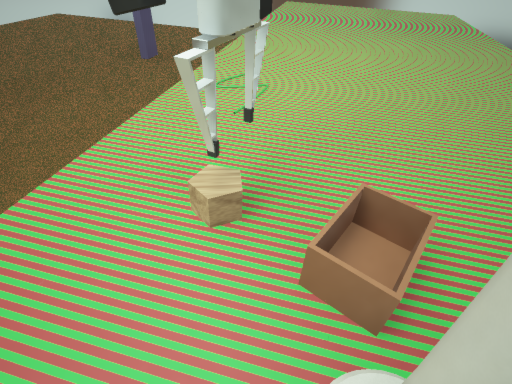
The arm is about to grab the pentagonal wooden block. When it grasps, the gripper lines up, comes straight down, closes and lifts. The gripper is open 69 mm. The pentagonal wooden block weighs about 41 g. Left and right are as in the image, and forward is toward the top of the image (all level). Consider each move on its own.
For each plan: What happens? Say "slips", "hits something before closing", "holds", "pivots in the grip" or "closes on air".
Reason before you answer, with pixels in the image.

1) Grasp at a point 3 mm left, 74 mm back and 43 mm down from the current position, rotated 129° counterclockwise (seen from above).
Open fingertips: (184, 227) and (261, 213)
Their height above the table: 19 mm
Way in: clear.
Between the pads: nothing. They close 8 mm to the side of it.
Answer: closes on air

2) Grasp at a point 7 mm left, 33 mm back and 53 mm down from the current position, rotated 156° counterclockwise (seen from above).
Open fingertips: (195, 213) and (249, 184)
Their height above the table: 10 mm
Way in: clear.
The fingers overlap it by 27 mm from their tips.
Width at the pads: 49 mm
Once gripped, the pads press on it head-on.
Weight: about 41 g
Center of mass: (218, 195), 3 mm horizontally from the middle of where it's gripped
The pads can hold that.
Answer: holds

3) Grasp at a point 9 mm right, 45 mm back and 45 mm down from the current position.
Open fingertips: (222, 224) and (253, 181)
Their height above the table: 17 mm
Way in: clear.
The fingers overlap it by 20 mm from their tips.
They meet a corner or a slope.
That's too steep for friction to hold.
Answer: slips

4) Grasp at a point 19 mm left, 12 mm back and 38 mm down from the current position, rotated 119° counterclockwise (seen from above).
Open fingertips: (179, 175) and (246, 173)
Their height above the table: 24 mm
Way in: clear.
The fingers overlap it by 13 mm from their tips.
They meet a corner or a slope.
That's too steep for friction to hold.
Answer: slips

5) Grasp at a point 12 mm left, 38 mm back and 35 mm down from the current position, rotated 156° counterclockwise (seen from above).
Open fingertips: (187, 202) and (245, 173)
Their height above the table: 28 mm
Way in: clear.
The fingers overlap it by 9 mm from their tips.
Width at the pads: 49 mm
Once gripped, the pads press on it head-on.
Weight: about 41 g
Center of mass: (218, 195), 4 mm horizontally from the middle of where it's gripped
The pads can hold that.
Answer: holds

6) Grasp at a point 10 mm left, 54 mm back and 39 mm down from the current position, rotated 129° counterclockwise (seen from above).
Open fingertips: (180, 207) and (253, 196)
Their height above the table: 23 mm
Way in: clear.
The fingers overlap it by 14 mm from their tips.
Width at the pads: 39 mm
Once gripped, the pads press on it about 20° from head-on.
Weight: about 41 g
Center of mass: (218, 195), 15 mm horizontally from the middle of where it's gripped
The pads can hold that.
Answer: holds

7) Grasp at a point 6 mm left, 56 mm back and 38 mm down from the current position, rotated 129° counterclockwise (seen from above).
Open fingertips: (185, 208) and (258, 197)
Their height above the table: 24 mm
Way in: clear.
The fingers overlap it by 13 mm from their tips.
Width at the pads: 37 mm
Once gripped, the pads press on it about 20° from head-on.
Weight: about 41 g
Center of mass: (218, 195), 19 mm horizontally from the middle of where it's gripped
The pads can hold that.
Answer: holds

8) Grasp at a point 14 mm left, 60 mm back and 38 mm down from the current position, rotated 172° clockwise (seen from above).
Open fingertips: (198, 232) and (226, 183)
Their height above the table: 25 mm
Way in: a finger hits the pentagonal wooden block at (224, 169).
Answer: hits something before closing
